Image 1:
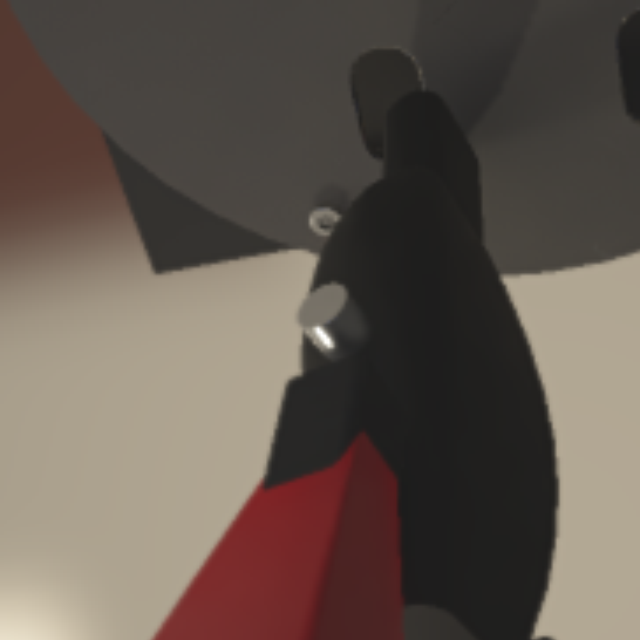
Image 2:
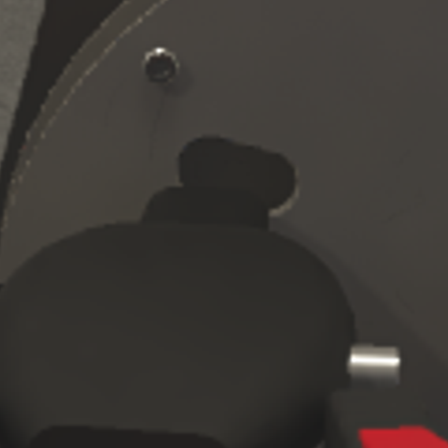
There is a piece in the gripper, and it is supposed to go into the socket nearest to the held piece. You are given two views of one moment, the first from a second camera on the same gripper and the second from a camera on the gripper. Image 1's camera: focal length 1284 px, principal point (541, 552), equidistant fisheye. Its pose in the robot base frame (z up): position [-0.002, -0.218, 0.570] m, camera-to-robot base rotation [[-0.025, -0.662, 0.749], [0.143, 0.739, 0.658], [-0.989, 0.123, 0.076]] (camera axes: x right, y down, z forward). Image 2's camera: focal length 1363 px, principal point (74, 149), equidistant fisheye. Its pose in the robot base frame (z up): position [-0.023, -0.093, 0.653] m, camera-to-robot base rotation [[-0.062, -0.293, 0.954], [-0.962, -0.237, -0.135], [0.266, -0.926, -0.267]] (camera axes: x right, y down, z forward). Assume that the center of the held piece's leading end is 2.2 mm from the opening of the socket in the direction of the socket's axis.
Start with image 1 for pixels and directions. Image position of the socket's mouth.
(391, 107)
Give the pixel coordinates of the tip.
(432, 126)
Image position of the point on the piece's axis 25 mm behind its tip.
(433, 232)
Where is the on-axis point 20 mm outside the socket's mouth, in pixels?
(382, 168)
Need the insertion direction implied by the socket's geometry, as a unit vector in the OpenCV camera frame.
[-0.03, -0.71, 0.70]
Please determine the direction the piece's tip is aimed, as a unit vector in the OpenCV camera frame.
[-0.07, -0.82, 0.57]
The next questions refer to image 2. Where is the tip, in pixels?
(209, 209)
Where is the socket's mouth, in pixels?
(238, 177)
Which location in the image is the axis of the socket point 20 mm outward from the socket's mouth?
(253, 217)
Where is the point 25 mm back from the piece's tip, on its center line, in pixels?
(195, 257)
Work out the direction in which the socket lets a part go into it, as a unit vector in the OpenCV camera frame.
[0.00, -0.28, 0.96]
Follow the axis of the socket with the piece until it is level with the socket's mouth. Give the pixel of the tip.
(208, 204)
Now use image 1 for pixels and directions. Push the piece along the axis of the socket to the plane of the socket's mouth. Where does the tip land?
(432, 119)
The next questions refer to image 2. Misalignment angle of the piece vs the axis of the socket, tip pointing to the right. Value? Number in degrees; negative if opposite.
9
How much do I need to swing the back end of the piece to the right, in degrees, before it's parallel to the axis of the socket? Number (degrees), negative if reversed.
9
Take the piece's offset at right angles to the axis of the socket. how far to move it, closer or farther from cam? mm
closer, 3 mm
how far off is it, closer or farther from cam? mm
farther, 3 mm
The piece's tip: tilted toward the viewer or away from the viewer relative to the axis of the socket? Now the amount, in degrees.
6 degrees away
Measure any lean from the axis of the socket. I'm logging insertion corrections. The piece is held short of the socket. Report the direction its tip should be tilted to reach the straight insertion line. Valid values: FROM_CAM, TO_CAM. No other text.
TO_CAM
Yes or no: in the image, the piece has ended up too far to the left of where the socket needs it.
Yes
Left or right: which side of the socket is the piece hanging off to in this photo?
left
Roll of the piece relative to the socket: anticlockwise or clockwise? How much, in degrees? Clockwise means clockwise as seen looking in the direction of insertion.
16 degrees anticlockwise
